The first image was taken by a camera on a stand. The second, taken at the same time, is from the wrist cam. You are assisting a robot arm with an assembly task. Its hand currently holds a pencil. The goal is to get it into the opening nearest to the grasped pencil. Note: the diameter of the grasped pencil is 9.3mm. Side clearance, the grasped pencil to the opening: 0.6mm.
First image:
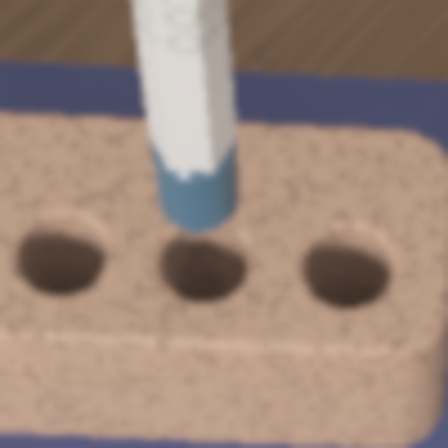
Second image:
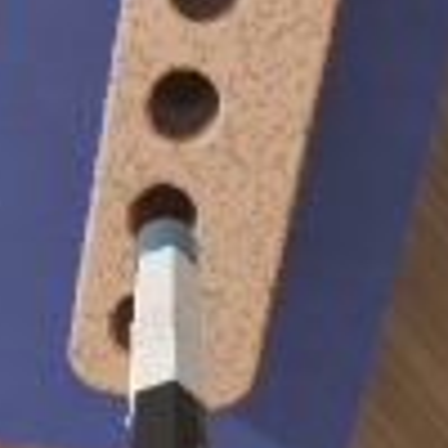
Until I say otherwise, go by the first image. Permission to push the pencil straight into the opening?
Yes. It's lined up and straight, so push it straight in.
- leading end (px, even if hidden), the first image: (199, 200)
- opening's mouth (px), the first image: (204, 259)
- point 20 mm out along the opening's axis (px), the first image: (194, 169)
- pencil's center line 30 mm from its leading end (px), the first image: (184, 51)
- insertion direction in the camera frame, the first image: [-0.01, 0.30, 0.95]
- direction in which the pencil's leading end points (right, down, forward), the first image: [-0.01, 0.30, 0.95]
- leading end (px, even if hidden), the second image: (166, 248)
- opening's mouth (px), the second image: (163, 220)
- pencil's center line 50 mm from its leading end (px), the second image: (166, 379)
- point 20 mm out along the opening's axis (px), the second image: (163, 263)
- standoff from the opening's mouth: 12.8 mm
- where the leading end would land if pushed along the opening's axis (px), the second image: (166, 221)
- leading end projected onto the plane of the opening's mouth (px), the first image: (205, 256)
